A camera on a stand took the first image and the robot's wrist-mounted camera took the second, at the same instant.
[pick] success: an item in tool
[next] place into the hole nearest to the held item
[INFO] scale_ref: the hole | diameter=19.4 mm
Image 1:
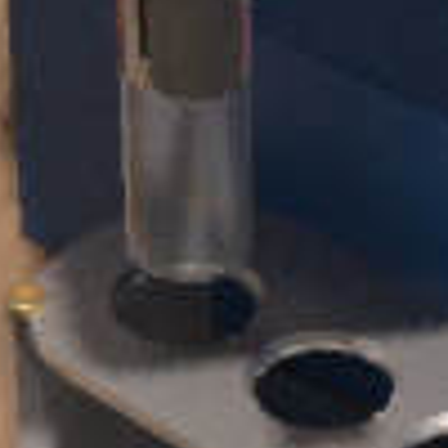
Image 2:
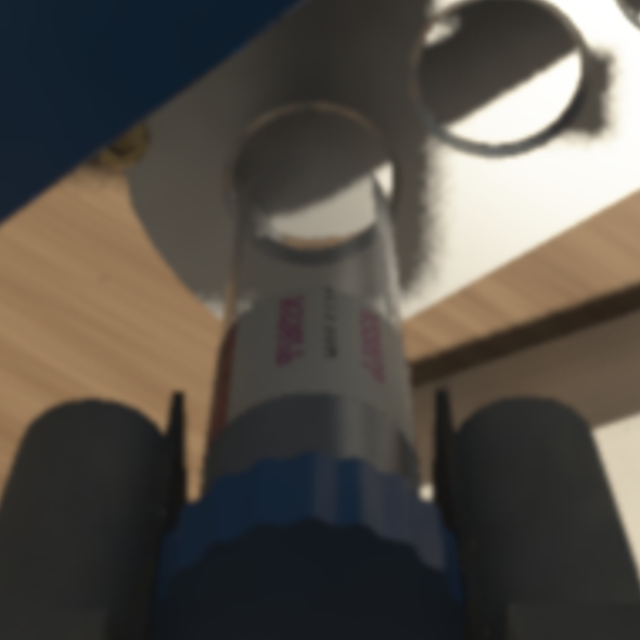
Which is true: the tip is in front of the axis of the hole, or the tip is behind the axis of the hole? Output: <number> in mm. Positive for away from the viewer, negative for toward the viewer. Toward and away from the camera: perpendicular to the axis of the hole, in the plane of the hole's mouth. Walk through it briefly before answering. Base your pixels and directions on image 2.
Image 2: tip at [313, 213], hole at [312, 186]
Image 1: tip at [190, 248], hole at [187, 298]
Let g be the gap along the axis, d the offset away from image 2's camera, and s the offset to the right in image 2
s ≈ 0.2 mm
In image 2 it looks 3.1 mm out along the axis: 0.44 g + 0.9 d = 3.1
In image 1 it looks 6.8 mm out along the axis: 0.8 g - 0.1 d - 0.59 s = 6.8
Solving: g = 8.6 mm, d = -0.7 mm
So: -0.7
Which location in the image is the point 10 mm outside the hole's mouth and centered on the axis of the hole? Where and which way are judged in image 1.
[185, 240]
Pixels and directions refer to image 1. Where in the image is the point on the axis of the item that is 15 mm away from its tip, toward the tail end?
[187, 159]
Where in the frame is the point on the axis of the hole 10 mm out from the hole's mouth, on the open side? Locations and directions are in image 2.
[311, 224]
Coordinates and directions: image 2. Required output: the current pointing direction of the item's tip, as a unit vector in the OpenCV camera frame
[-0.04, -0.33, 0.94]
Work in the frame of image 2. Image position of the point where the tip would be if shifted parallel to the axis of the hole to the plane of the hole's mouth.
[313, 180]
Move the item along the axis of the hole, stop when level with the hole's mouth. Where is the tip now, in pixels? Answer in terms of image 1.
[192, 298]
